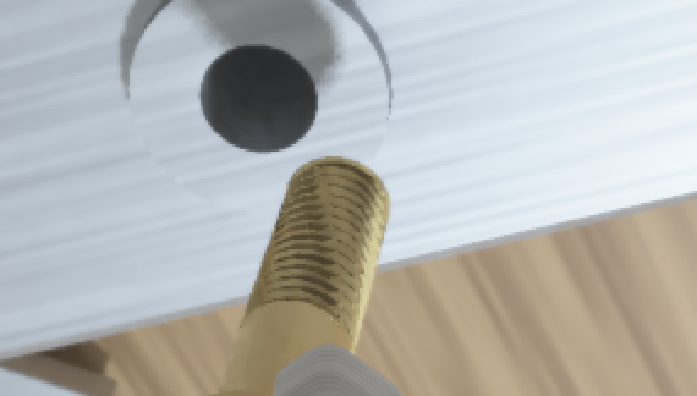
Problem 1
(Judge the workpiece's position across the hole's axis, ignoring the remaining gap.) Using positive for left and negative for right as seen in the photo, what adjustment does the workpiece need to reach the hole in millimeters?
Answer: +7.6 mm

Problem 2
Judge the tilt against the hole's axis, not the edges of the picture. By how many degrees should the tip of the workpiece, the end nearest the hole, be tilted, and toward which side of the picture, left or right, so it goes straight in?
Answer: 3° to the left

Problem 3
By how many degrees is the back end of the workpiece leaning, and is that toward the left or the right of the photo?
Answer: 3°, toward the left.

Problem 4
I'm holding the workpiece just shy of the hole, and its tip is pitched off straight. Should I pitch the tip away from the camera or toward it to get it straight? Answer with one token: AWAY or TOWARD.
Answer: AWAY

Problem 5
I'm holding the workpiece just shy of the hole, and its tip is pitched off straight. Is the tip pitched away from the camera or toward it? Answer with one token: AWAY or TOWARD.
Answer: TOWARD

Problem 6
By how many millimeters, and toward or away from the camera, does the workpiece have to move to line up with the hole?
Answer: 1.1 mm toward the camera.

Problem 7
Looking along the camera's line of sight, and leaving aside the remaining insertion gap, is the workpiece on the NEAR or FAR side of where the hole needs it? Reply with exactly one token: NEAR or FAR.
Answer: FAR
